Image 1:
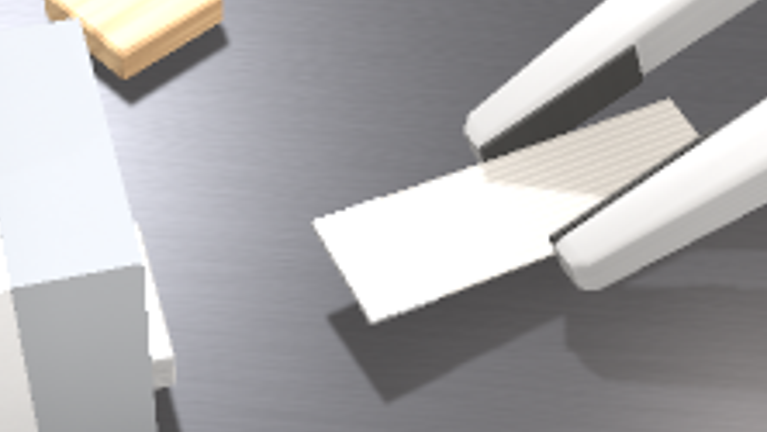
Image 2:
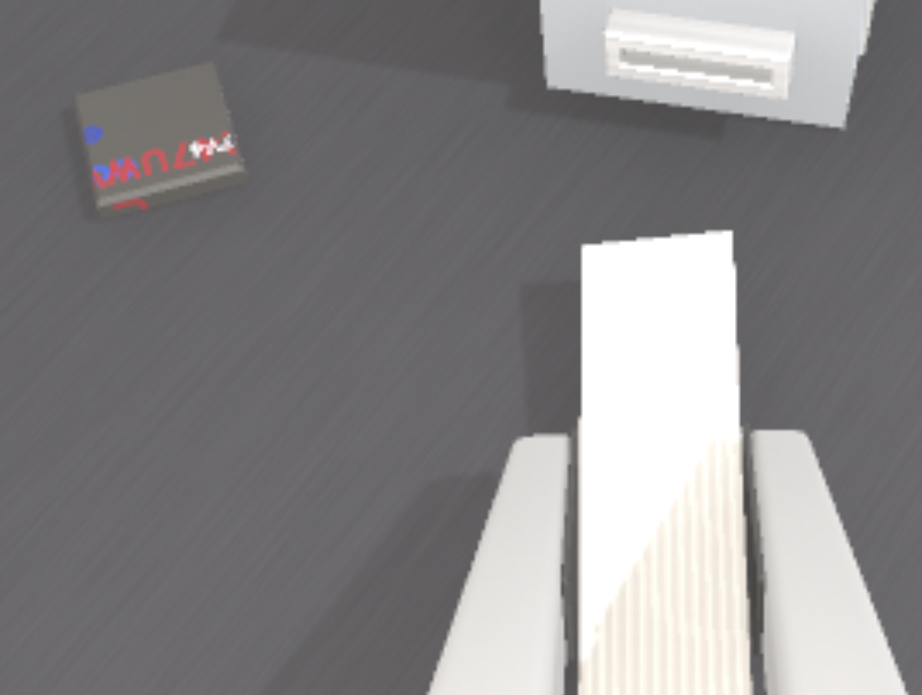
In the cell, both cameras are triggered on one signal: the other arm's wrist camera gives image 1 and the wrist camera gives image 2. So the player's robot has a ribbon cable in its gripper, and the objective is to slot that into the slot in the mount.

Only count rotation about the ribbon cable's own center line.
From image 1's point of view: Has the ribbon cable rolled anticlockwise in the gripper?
no
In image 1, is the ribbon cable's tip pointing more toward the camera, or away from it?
toward
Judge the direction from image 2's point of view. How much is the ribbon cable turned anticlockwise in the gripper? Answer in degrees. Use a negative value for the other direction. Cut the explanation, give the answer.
6
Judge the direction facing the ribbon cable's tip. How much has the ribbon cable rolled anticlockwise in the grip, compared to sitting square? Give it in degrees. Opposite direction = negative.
-6
